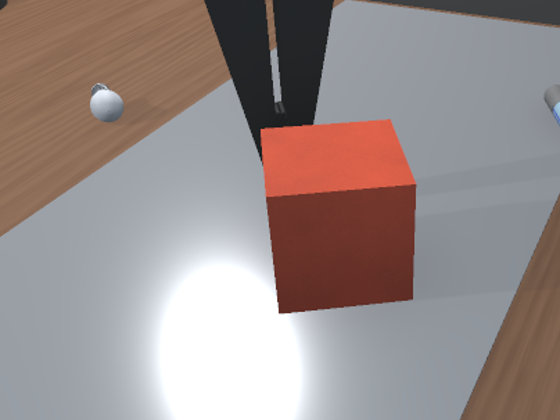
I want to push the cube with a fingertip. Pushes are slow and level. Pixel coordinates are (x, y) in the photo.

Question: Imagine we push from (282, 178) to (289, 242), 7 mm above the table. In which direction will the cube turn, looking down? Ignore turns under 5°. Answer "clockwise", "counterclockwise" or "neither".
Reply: counterclockwise
